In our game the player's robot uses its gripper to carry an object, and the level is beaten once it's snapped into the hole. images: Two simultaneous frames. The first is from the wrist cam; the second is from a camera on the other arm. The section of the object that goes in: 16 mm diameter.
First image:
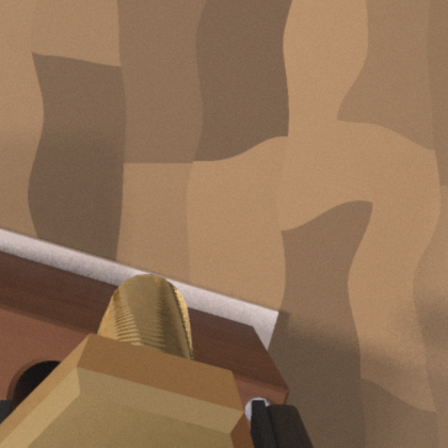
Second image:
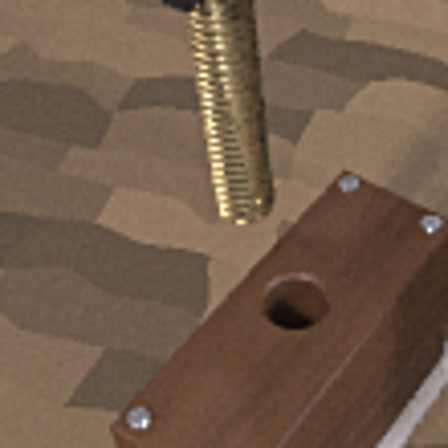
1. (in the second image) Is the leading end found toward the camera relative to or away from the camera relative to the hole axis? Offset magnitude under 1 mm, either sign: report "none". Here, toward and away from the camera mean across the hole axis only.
Away

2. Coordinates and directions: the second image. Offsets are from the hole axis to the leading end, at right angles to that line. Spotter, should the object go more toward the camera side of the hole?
Yes

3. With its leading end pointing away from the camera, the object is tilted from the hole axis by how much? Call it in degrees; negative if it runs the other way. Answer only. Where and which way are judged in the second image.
+1

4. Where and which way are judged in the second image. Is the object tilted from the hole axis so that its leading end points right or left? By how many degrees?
Right, 1°

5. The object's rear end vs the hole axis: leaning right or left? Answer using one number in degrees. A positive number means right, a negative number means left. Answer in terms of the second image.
-1
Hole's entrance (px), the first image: [51, 401]
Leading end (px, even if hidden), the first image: [147, 313]
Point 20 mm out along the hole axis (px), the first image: [39, 432]
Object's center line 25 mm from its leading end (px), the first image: [144, 339]
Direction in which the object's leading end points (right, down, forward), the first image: [0.04, 0.02, 1.00]
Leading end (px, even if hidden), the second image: [246, 204]
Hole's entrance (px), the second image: [295, 301]
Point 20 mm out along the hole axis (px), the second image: [291, 251]
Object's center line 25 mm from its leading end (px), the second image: [236, 137]
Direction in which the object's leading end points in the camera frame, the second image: [-0.02, 0.57, 0.82]
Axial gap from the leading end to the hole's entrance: 9.8 mm
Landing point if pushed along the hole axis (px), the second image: [249, 228]
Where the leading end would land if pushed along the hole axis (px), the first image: [147, 304]
